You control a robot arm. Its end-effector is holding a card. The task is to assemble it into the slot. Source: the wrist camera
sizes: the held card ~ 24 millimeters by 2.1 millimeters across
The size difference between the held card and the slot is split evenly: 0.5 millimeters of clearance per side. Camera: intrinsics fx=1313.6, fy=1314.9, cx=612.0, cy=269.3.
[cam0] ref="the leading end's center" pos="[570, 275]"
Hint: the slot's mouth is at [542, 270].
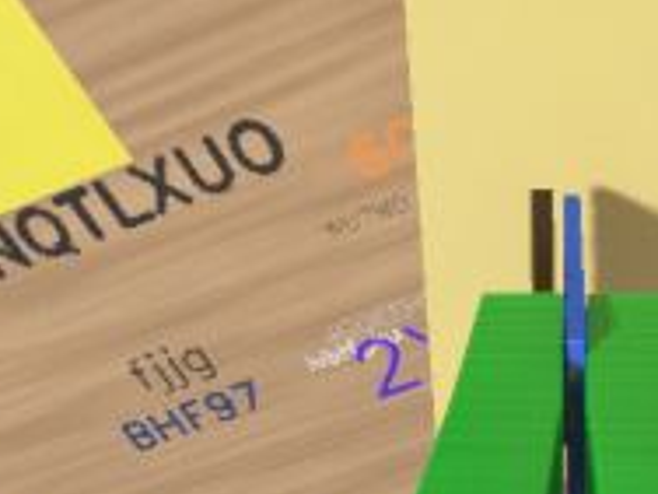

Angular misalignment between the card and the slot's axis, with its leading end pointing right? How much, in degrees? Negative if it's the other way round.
-1

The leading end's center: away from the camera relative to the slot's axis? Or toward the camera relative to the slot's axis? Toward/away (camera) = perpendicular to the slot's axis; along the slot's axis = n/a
toward

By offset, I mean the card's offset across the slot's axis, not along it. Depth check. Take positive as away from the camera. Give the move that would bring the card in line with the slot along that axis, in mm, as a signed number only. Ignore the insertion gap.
+3.3

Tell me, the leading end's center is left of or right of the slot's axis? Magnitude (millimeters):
right, 3.8 mm

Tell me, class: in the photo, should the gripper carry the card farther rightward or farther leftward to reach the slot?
It should carry it farther leftward.
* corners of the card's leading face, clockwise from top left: [563, 193], [579, 193], [578, 350], [562, 351]
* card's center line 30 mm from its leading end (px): [575, 419]
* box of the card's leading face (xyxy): [562, 193, 579, 351]
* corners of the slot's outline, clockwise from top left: [529, 189], [553, 189], [554, 345], [532, 345]
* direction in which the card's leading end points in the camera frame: [-0.04, -0.53, 0.85]
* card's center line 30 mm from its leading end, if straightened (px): [570, 426]
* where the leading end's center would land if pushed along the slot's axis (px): [571, 250]
